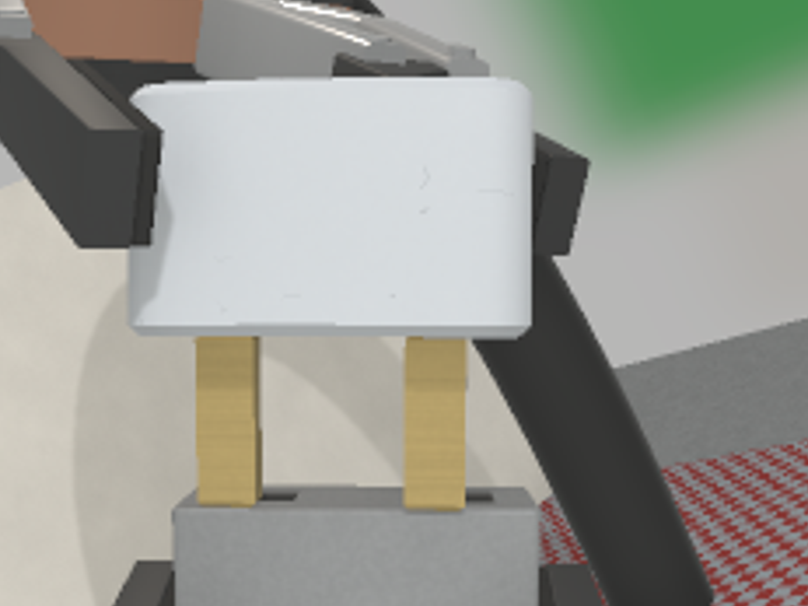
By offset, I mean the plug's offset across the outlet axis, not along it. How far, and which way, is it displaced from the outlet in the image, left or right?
2.9 mm left

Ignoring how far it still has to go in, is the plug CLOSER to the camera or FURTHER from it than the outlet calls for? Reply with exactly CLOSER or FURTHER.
CLOSER

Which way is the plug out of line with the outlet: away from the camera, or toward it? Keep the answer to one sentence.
It is out of line toward the camera.
